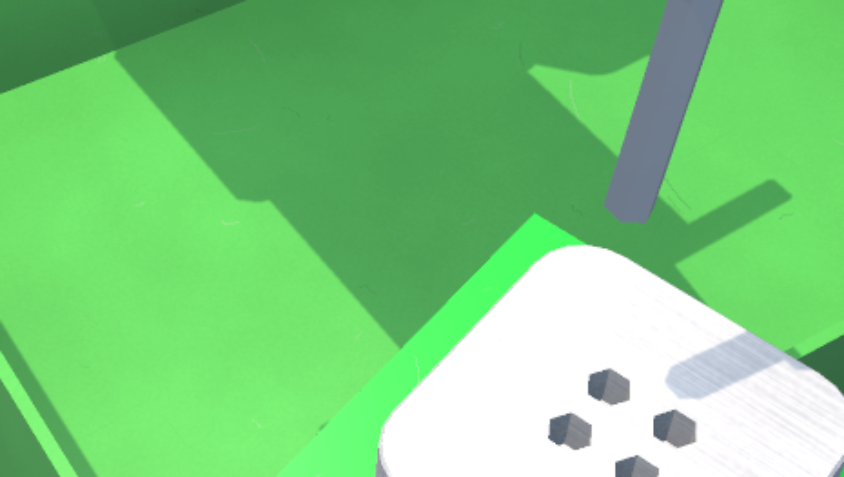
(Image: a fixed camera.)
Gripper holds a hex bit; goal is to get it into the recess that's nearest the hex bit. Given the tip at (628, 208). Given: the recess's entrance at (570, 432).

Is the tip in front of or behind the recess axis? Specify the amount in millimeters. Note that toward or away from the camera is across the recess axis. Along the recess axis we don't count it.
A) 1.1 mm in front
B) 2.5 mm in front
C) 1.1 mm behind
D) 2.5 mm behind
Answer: C
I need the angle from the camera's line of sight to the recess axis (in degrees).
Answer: 35.8
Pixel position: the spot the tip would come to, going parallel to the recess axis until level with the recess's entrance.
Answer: (575, 425)
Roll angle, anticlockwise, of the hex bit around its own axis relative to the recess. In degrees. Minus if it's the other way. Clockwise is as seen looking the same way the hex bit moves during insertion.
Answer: -16.8
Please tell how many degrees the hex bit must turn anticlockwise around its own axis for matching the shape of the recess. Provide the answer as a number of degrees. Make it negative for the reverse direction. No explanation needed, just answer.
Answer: 16.8
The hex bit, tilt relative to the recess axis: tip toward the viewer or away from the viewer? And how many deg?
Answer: 5.5° toward
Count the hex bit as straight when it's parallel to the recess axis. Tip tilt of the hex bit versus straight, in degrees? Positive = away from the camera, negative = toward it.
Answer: -5.5°
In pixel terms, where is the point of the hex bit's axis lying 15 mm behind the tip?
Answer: (664, 95)
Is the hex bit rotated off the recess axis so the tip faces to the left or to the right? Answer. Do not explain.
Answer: Left
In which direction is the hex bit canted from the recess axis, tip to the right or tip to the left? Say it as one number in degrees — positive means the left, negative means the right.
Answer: 3.2
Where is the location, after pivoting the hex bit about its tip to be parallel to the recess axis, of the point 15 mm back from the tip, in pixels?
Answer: (653, 102)
